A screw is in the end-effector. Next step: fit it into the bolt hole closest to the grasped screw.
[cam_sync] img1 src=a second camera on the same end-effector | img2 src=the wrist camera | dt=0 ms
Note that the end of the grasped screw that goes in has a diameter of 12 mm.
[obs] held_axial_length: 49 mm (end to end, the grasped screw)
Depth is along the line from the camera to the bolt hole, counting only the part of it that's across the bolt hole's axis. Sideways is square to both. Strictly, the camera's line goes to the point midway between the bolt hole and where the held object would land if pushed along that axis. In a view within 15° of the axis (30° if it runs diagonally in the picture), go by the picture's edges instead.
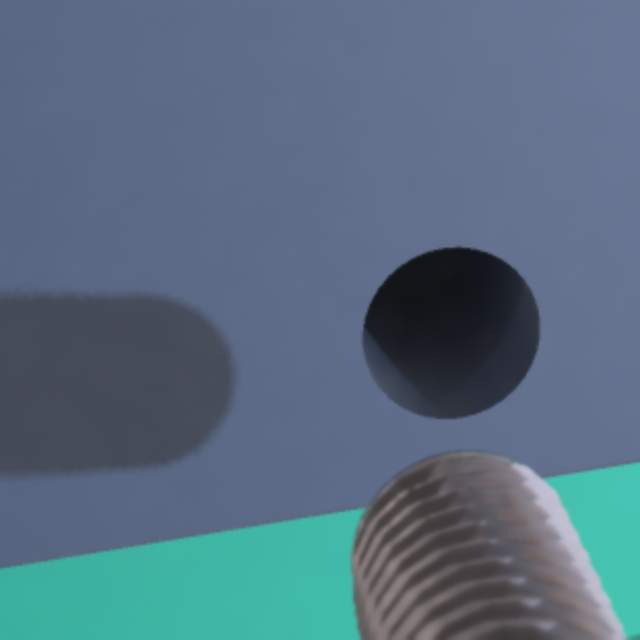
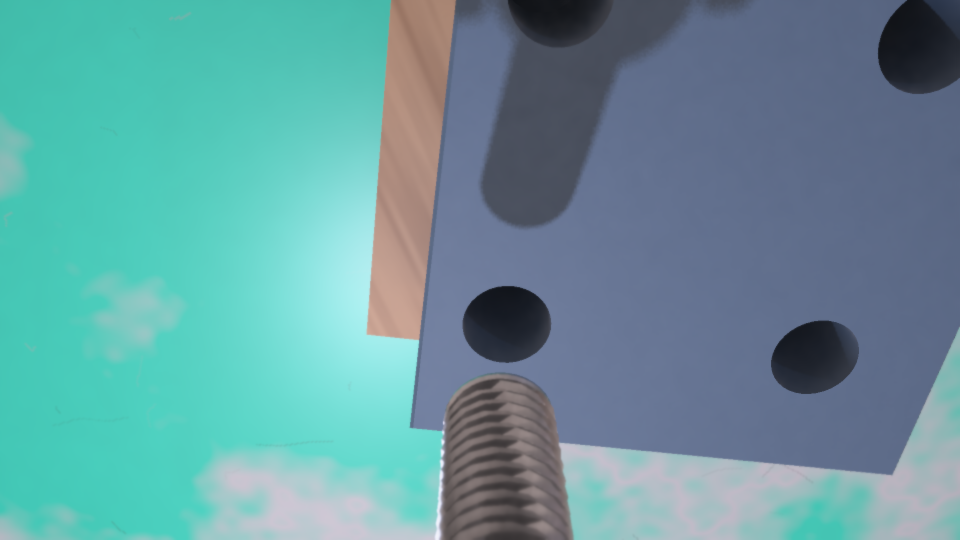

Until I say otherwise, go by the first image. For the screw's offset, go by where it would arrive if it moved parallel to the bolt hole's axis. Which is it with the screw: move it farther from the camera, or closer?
Move it closer to the camera, 1.2 mm.
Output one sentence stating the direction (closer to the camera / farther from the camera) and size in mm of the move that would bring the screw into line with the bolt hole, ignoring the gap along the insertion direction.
Move it 1.2 mm closer to the camera.
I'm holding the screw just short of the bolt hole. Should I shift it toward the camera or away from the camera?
I should shift it toward the camera.
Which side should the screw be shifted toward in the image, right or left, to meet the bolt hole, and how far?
Right, 4.5 mm
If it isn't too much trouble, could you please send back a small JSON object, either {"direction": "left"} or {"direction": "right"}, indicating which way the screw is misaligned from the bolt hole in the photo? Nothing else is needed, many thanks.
{"direction": "left"}
